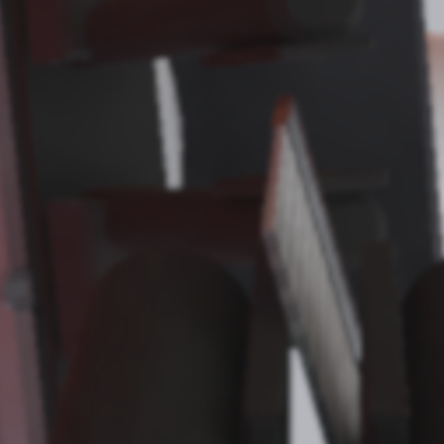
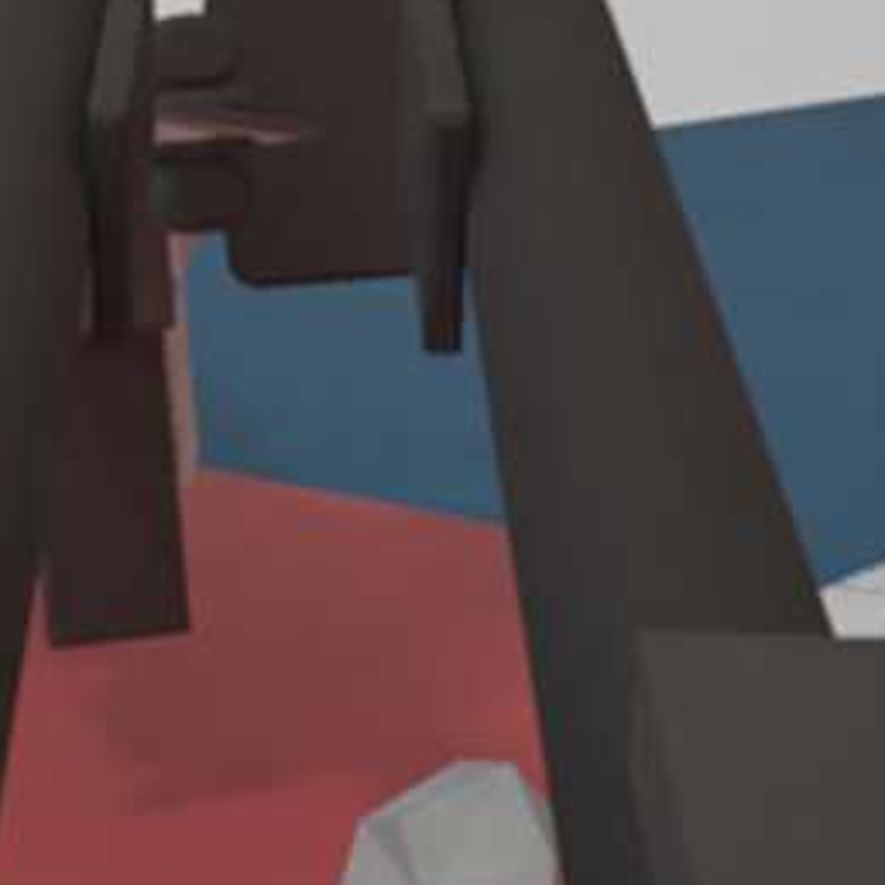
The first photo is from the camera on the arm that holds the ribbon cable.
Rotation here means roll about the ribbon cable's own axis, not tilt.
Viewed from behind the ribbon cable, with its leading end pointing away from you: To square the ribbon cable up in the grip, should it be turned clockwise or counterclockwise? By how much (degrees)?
16.0° clockwise
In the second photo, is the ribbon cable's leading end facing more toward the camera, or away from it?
toward
